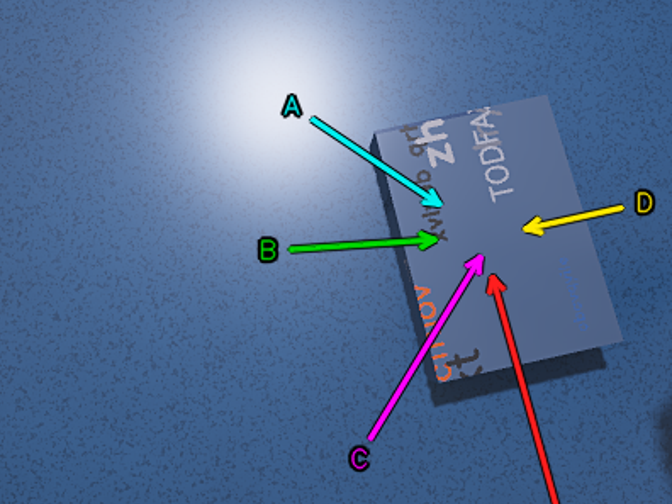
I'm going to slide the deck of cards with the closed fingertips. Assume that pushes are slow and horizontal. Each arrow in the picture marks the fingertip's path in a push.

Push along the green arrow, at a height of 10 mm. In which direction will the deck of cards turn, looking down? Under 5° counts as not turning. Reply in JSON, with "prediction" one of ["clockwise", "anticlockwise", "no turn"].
{"prediction": "no turn"}
